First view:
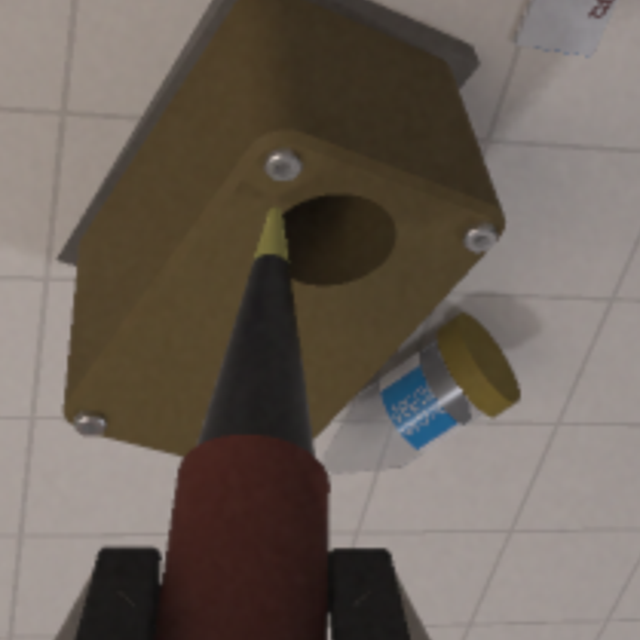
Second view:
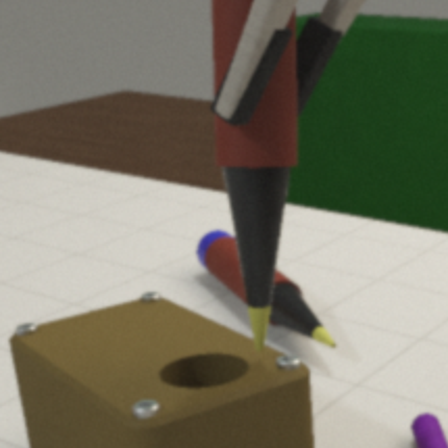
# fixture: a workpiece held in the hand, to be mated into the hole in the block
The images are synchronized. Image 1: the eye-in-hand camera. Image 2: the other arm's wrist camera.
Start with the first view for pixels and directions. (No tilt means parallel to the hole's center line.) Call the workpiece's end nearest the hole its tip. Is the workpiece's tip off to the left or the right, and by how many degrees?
The right, 8°

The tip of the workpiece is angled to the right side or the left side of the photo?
It is angled to the right side.

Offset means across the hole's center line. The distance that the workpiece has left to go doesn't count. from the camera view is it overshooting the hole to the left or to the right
to the left

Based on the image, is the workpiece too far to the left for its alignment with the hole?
Yes

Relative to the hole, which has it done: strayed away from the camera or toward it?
toward

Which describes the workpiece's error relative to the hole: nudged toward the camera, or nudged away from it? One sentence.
It's nudged toward the camera.
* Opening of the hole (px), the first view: (331,241)
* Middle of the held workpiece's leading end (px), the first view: (275,211)
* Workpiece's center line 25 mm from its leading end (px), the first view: (264,344)
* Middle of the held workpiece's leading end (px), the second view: (259,350)
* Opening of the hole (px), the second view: (204,370)
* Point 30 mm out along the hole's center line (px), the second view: (191,250)
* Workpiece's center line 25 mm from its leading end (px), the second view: (258,249)
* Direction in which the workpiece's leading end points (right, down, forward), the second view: [0.00, 0.96, 0.27]
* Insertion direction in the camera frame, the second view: [0.06, 0.92, 0.40]
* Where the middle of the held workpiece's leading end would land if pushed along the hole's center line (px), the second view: (260,360)
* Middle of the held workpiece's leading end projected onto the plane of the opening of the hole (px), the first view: (274,199)
